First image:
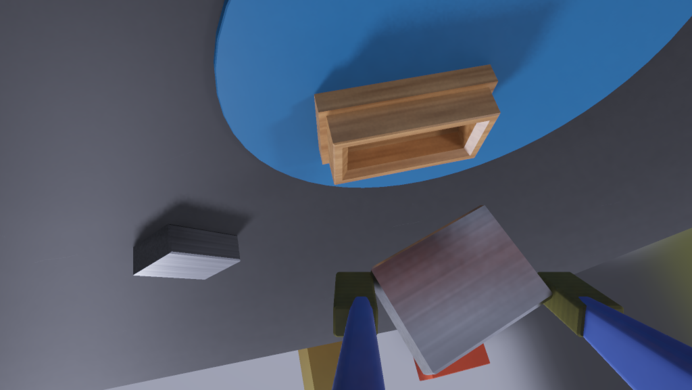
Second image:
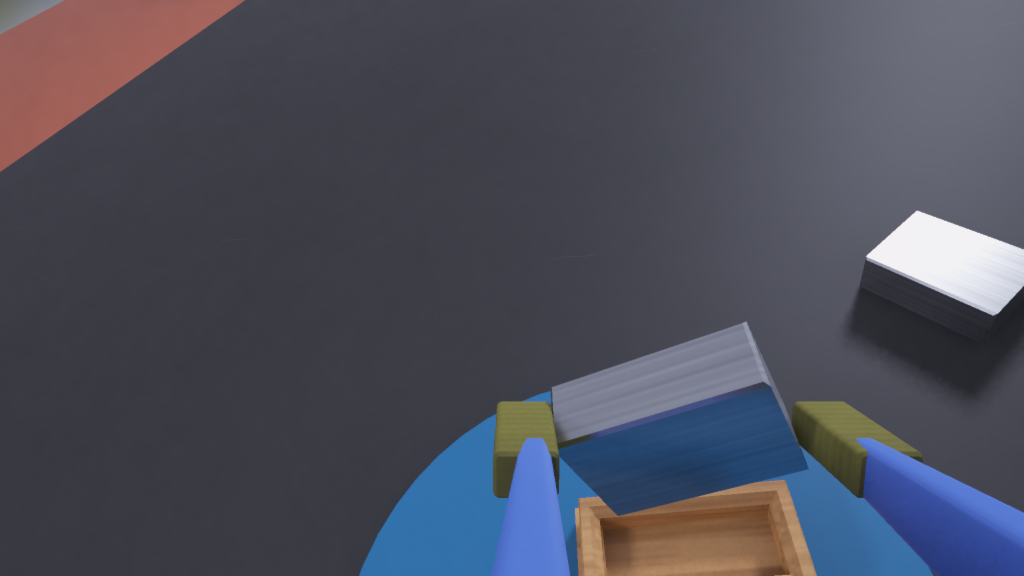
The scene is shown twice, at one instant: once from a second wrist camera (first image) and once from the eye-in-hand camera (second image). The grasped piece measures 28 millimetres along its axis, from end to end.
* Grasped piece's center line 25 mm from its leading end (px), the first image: [481, 327]
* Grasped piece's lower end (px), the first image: [424, 242]
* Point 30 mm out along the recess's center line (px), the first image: [445, 251]

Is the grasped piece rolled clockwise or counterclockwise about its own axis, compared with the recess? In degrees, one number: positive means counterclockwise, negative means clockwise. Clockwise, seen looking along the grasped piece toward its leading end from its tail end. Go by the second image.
1

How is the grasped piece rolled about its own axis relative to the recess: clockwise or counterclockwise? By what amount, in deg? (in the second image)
Counterclockwise, 1 deg
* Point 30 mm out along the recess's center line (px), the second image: [683, 469]
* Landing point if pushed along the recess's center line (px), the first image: [398, 160]
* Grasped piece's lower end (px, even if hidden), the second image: [701, 463]
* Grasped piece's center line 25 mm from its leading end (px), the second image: [653, 393]
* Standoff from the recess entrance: 26 mm
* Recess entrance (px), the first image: [412, 152]
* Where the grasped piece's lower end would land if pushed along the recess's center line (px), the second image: [703, 524]
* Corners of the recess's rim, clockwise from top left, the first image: [349, 150], [480, 126], [465, 153], [348, 176]
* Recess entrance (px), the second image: [688, 540]

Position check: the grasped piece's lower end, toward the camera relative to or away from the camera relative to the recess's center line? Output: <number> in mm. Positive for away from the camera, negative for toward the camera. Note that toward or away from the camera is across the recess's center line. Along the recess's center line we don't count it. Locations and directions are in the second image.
4

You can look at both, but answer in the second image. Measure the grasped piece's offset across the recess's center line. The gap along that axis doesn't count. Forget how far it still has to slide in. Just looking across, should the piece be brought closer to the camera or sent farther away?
closer
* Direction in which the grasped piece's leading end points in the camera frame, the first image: [-0.50, -0.79, 0.37]

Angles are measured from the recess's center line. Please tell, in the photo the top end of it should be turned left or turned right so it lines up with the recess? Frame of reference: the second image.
right

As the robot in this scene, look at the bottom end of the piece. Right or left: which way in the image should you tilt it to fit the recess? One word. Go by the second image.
left

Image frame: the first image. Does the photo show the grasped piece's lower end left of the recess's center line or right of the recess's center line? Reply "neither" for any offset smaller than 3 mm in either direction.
Left

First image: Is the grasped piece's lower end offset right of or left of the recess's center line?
Left
